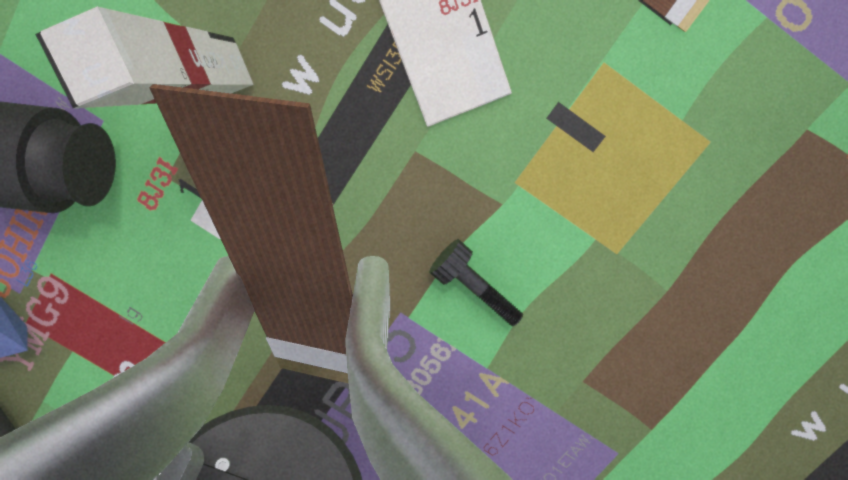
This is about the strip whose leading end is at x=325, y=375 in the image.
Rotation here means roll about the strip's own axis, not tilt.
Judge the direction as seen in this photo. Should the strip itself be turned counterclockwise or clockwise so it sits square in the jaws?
counterclockwise

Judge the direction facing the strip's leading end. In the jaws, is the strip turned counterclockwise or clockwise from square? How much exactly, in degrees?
14.7 degrees counterclockwise

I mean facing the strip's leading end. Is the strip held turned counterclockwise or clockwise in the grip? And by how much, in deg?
14.7 degrees counterclockwise

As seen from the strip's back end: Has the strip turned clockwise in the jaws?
yes
